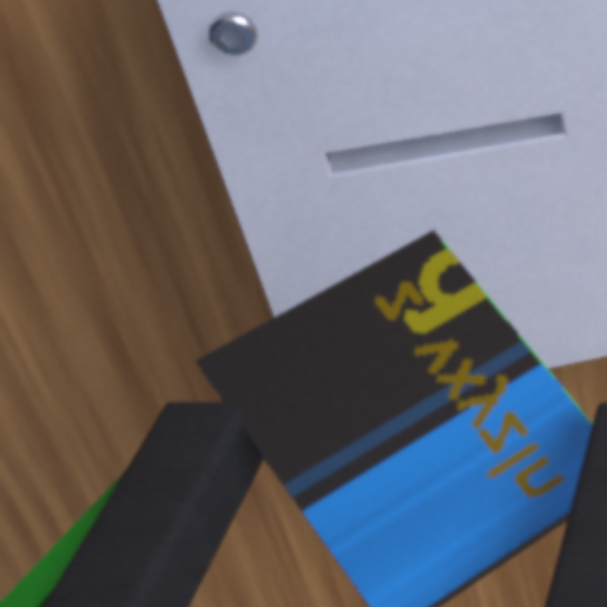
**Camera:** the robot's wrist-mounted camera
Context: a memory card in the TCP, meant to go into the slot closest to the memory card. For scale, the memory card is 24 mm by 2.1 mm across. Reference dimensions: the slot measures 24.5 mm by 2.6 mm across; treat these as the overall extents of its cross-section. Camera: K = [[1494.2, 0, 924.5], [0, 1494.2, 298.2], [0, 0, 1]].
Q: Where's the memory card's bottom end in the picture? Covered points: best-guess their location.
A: (320, 297)

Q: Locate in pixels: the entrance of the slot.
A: (447, 144)

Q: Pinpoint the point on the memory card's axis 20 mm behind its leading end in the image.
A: (438, 451)

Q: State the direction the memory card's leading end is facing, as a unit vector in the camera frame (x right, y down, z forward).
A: [-0.65, -0.69, 0.31]

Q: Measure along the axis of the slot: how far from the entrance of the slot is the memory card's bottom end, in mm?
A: 24.1 mm

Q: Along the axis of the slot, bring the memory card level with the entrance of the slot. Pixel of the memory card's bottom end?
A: (314, 156)

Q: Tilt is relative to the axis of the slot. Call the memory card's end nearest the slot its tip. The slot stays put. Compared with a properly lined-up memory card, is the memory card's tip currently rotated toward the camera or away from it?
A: The tip is rotated 17° toward the camera.

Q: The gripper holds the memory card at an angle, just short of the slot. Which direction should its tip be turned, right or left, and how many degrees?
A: Right, 26 degrees

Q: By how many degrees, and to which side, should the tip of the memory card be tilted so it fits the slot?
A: 26° to the right

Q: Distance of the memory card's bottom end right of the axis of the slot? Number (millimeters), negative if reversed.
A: -13.4

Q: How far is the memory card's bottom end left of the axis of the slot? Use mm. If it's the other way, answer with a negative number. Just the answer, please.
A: +13.4

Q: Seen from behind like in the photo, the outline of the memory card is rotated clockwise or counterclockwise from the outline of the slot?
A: counterclockwise
